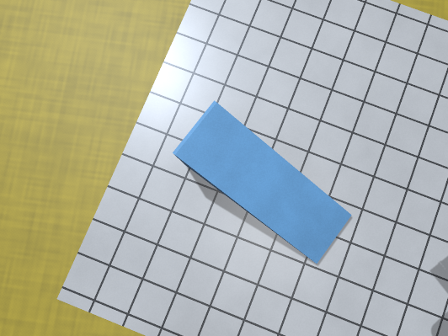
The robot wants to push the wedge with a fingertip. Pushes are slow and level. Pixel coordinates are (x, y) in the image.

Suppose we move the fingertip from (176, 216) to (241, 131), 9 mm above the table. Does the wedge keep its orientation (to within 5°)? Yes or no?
No

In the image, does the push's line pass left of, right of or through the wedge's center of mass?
Left of it

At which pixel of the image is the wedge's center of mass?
(248, 173)

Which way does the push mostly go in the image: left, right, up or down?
up
